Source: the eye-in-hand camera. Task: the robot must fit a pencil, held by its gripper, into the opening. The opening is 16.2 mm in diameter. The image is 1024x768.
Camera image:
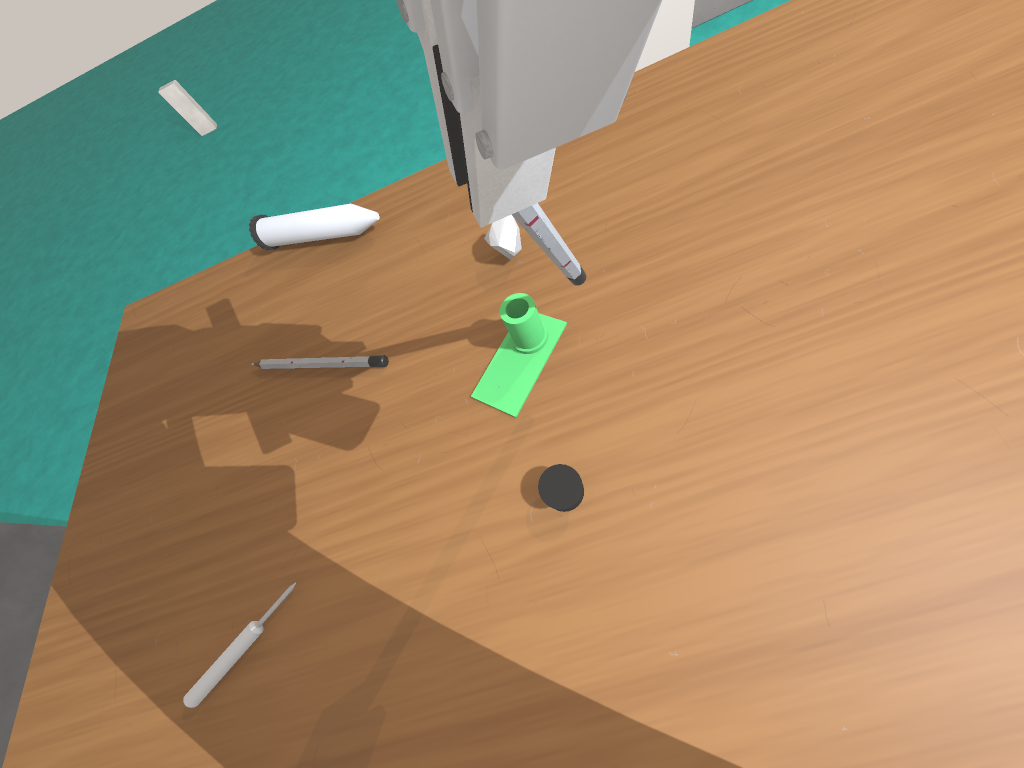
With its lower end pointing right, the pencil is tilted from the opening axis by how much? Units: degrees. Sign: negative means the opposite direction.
12
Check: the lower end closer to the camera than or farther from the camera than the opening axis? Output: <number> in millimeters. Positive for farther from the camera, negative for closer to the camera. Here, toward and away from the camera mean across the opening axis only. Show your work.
Lower end at (578,277), opening at (517,308)
Gap along the axis ≈ 22.0 mm
Pushed straight in, it lands at (582,299)
Its miss has a component of 12.4 px closer to the camera
Scale that way ≈ 1.23 px/mm
Offset = 12.4 / 1.23 = 10.1 mm
Final answer: -10.1
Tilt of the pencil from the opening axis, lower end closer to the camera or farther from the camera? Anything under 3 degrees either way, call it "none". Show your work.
If it were straight, the pencil would be seen about 39° from end-on
It's seen about 19° from end-on
Its tail end leans 39 - 19 = 20° closer to the camera, so its lower end points farther from the camera
Final answer: farther
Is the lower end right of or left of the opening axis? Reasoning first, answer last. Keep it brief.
Lower end at (578,277), opening at (517,308)
Gap along the axis ≈ 22.0 mm
Pushed straight in, it lands at (582,299)
Its miss has a component of 64.9 px right
Scale that way ≈ 1.54 px/mm
Offset = 64.9 / 1.54 = 42.1 mm
Final answer: right
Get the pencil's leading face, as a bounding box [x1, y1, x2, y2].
[572, 271, 585, 284]
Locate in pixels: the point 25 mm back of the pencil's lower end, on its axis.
(568,265)
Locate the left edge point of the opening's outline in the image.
(505,312)
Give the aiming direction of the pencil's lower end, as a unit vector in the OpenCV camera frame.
[0.37, 0.01, 0.93]
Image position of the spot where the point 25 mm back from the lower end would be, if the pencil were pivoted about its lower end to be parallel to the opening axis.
(573,247)
